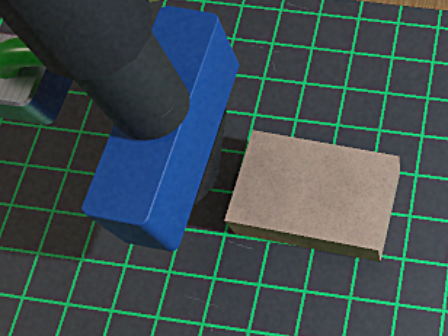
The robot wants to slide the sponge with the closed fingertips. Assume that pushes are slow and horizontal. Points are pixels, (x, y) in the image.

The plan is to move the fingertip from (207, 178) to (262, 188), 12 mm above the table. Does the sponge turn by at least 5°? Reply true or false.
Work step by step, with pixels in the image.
In the image, it goes mostly right.
The center of mass is at (316, 195).
The push's line passes through the center of mass.
Pushing right, through the center of mass, slides it with almost no turn.
Answer: false
